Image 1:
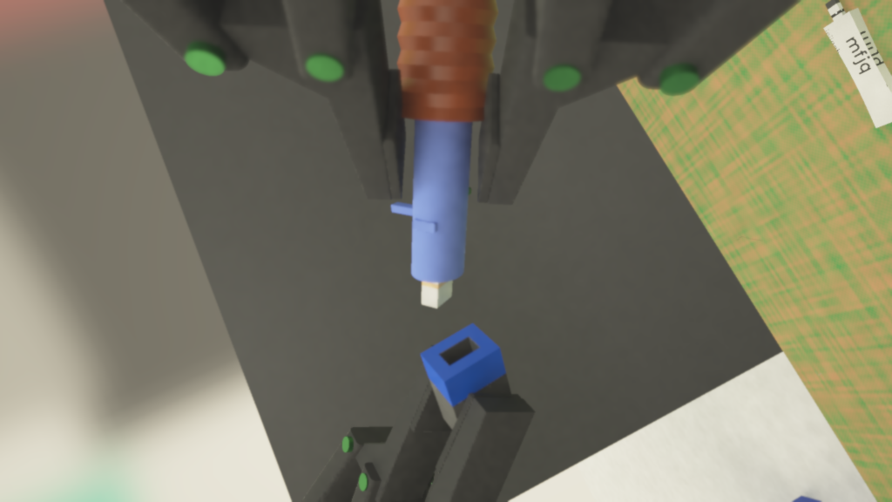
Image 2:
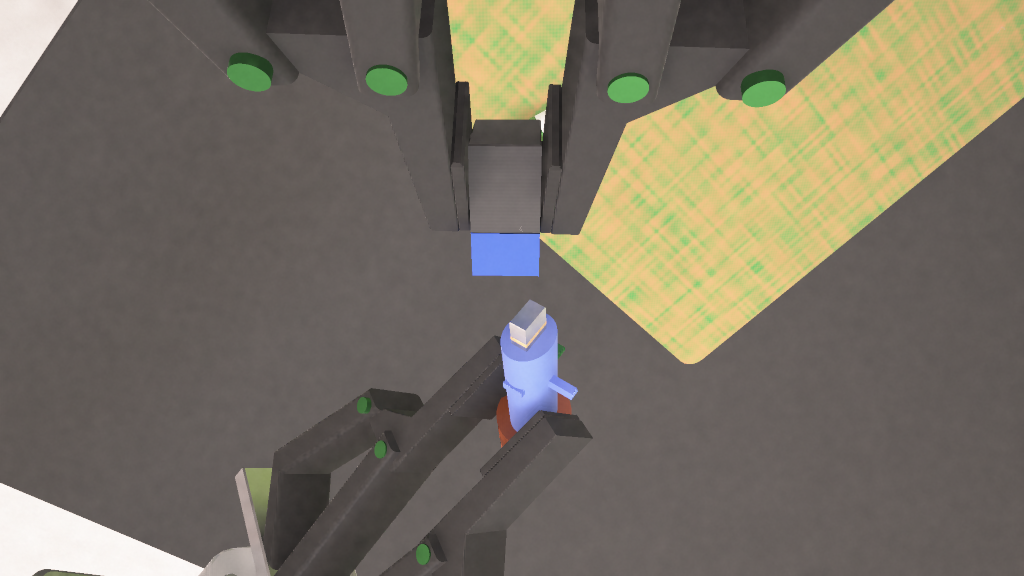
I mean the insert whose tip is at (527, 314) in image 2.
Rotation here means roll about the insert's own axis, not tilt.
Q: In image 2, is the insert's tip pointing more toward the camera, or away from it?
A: Toward

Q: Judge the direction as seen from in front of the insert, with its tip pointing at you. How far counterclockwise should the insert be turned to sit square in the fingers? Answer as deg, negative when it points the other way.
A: -26.5

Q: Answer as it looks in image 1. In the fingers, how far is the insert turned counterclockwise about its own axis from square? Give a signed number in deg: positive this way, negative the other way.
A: -26.5
